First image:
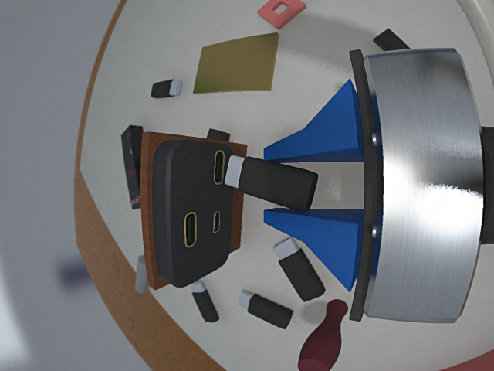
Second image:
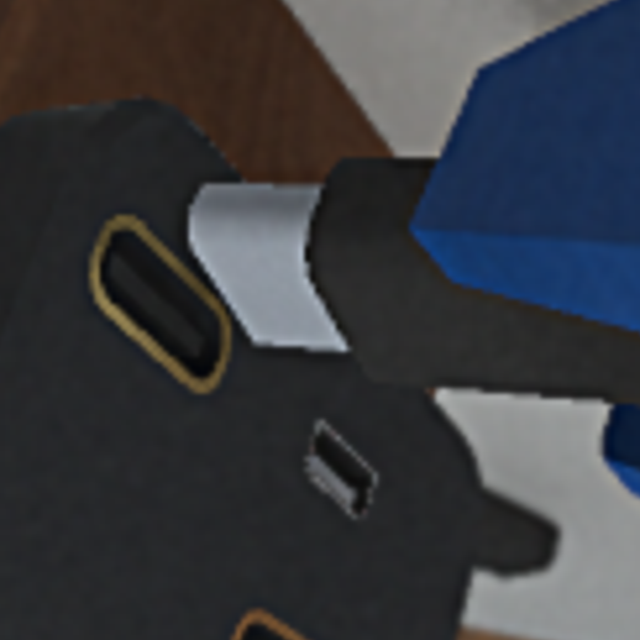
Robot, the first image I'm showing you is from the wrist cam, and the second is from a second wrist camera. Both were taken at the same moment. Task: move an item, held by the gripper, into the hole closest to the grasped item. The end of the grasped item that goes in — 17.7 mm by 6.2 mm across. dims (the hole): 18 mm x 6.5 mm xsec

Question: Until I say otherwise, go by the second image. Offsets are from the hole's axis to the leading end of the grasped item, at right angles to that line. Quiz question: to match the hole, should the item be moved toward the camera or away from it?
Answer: Toward it

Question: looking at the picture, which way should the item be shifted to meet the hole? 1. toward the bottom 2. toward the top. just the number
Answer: 1

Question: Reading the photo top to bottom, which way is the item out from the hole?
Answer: Toward the top

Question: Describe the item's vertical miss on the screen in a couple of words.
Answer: Too far up

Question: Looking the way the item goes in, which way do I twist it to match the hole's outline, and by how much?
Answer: Counterclockwise, 4°

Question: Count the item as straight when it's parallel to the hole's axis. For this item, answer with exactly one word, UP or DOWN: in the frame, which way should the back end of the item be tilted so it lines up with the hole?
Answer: UP

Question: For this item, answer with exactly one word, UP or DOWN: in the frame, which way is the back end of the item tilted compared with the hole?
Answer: DOWN

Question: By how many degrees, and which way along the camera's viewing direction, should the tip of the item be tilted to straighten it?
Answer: 6° away from the camera

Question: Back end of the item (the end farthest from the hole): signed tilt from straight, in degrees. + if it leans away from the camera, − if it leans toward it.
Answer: 6°
